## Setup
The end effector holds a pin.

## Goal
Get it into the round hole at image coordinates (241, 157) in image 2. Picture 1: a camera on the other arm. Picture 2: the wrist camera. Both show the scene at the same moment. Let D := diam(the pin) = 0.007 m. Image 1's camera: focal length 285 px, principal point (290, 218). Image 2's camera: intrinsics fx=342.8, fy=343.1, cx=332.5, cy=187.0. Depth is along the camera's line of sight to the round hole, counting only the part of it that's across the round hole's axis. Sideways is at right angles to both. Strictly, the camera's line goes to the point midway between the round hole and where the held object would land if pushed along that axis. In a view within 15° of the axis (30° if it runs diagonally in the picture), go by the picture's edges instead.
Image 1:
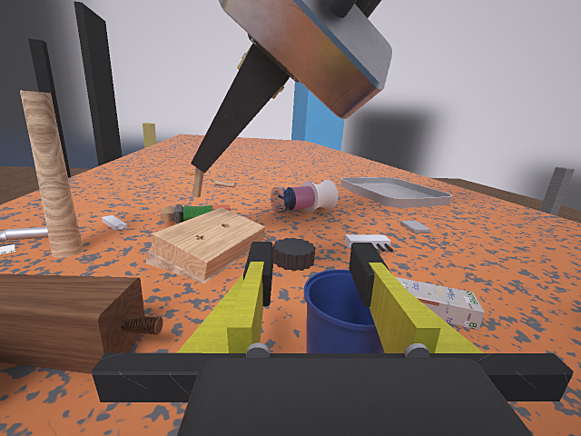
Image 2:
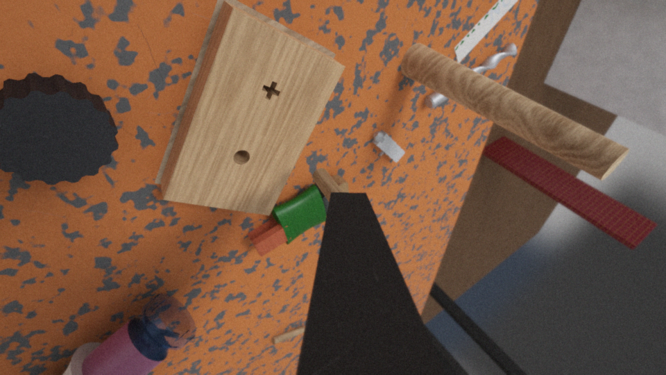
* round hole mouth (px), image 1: (225, 225)
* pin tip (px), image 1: (196, 195)
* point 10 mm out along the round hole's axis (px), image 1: (227, 215)
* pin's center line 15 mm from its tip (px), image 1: (198, 179)
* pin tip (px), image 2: (319, 174)
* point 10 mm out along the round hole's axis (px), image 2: (247, 169)
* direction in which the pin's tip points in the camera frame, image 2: [-0.41, -0.54, 0.74]
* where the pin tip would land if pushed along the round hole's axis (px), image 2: (302, 151)
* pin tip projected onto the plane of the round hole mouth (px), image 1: (193, 217)

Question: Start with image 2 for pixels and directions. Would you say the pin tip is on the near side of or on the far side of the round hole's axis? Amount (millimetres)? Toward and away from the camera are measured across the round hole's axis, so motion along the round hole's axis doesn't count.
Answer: 14.6 mm to the far side

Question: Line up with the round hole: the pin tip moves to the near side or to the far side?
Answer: near side

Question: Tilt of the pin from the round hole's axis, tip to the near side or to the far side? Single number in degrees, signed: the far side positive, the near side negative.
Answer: 2

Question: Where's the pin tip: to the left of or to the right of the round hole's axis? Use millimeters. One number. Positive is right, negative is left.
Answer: 25.2

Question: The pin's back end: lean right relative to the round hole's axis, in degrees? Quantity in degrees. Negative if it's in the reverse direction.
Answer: -1
